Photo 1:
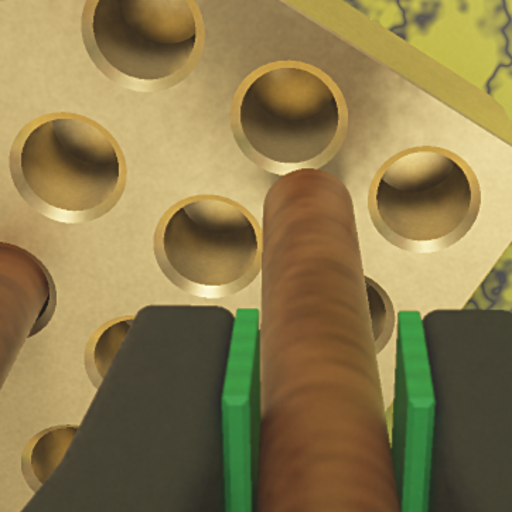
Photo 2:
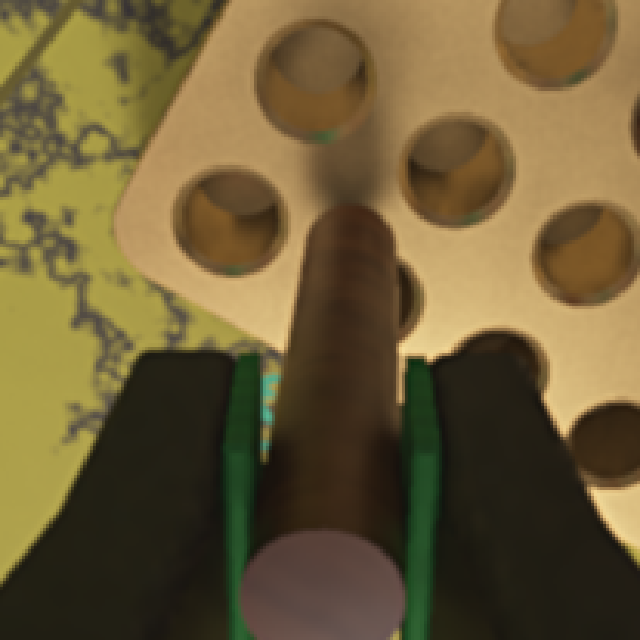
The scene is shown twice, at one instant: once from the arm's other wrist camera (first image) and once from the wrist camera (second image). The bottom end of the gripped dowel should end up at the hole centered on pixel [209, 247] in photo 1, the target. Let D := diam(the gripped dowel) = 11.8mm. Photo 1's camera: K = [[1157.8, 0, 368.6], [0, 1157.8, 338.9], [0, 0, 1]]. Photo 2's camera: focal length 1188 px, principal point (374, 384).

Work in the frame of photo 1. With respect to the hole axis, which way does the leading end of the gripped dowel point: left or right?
left
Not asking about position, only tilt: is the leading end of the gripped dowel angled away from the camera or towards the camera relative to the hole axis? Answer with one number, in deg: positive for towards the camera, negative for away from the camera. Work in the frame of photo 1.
+1.4
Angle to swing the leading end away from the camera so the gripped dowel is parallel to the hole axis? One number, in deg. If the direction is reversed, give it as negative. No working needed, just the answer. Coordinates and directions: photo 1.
+1.4
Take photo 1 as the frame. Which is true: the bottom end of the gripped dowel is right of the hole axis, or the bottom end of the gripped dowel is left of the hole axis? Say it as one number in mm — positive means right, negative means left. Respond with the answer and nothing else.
+12
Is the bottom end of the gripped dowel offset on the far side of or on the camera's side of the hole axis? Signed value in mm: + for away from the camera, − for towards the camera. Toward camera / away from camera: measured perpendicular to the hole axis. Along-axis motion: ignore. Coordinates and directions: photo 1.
-10
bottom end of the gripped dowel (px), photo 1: (308, 210)
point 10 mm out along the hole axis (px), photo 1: (202, 277)
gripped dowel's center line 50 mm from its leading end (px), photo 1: (322, 422)
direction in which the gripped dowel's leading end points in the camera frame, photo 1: [-0.07, -0.49, 0.87]
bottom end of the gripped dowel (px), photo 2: (350, 248)
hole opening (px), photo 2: (457, 171)
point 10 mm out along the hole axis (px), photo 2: (464, 197)
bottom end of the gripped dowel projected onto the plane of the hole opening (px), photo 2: (350, 230)
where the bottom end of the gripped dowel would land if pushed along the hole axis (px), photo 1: (309, 193)
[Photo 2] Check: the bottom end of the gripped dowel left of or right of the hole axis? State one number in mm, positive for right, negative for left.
-15
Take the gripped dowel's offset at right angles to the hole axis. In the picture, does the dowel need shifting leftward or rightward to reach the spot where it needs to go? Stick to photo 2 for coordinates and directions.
It needs shifting rightward.
